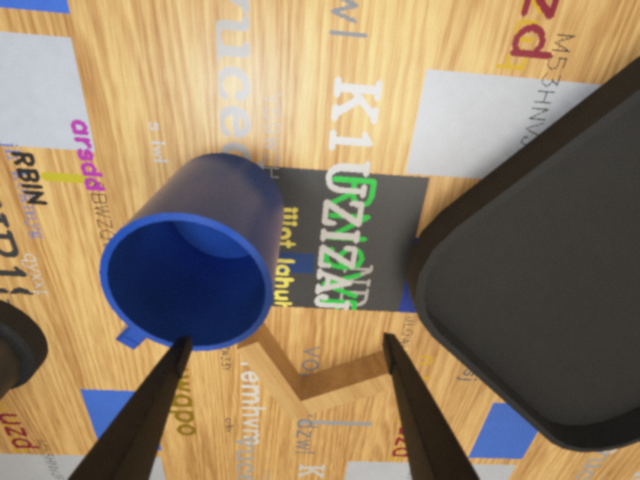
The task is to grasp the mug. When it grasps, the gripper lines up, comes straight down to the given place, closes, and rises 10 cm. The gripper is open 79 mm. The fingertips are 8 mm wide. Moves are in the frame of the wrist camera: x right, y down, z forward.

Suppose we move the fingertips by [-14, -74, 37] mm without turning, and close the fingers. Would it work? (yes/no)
no

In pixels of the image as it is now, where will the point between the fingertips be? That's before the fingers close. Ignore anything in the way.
[266, 177]
